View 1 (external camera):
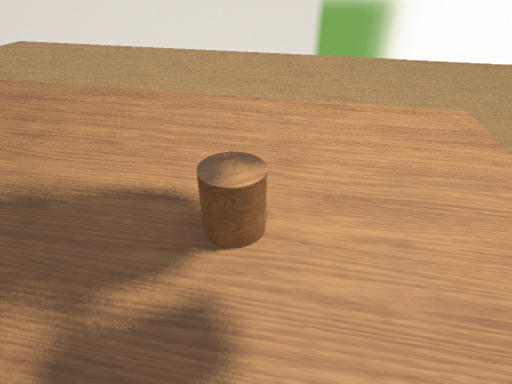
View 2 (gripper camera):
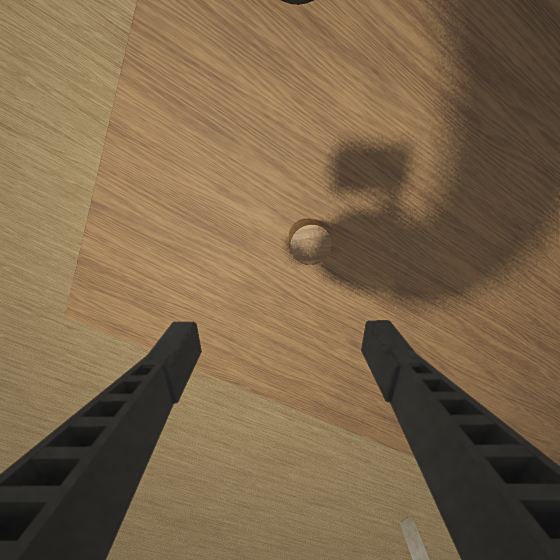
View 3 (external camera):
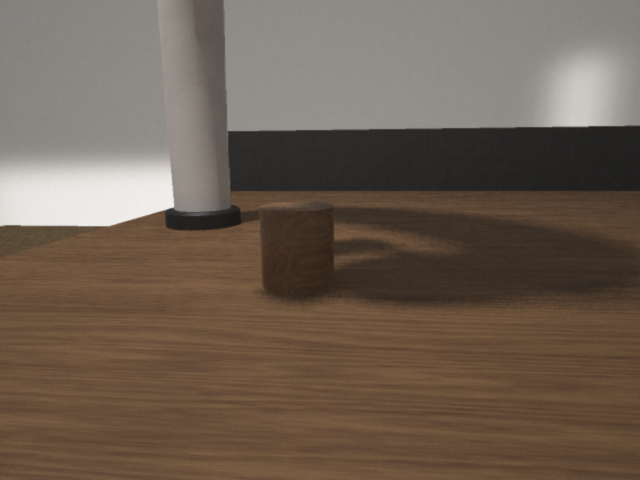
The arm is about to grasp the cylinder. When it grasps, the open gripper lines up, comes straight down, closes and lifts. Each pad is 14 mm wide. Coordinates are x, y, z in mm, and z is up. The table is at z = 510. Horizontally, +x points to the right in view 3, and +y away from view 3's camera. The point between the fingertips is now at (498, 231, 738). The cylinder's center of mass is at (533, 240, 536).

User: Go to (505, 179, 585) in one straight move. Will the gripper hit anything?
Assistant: No.
